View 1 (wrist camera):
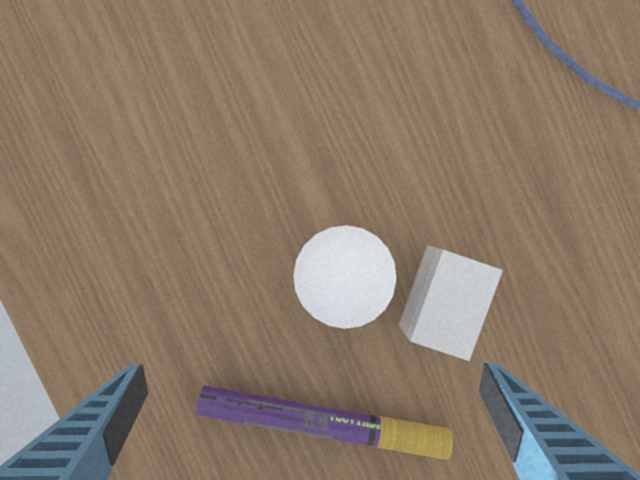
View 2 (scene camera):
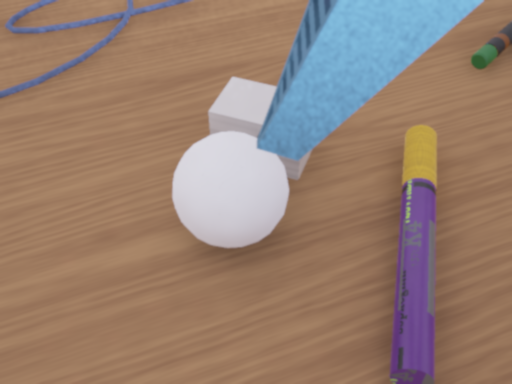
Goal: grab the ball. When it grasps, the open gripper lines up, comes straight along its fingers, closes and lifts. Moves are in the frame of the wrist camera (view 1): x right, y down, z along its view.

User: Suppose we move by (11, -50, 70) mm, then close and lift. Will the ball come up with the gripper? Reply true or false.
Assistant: false
